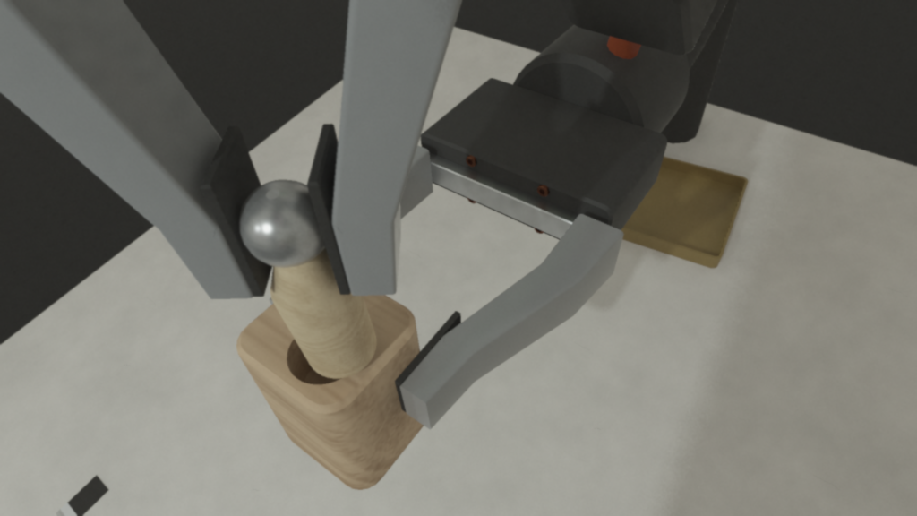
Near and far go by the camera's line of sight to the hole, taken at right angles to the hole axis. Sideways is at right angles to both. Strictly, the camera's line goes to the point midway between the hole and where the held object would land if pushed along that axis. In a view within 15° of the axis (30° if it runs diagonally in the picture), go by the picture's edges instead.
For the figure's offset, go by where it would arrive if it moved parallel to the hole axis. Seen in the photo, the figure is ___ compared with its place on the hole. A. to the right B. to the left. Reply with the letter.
A
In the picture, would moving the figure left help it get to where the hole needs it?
Yes
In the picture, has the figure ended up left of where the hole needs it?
No
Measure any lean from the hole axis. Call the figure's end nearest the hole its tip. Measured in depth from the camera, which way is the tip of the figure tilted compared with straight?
Away from the camera
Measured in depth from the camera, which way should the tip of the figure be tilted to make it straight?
Toward the camera
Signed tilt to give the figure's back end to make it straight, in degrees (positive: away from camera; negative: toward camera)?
+6°
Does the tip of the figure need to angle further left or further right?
Further left
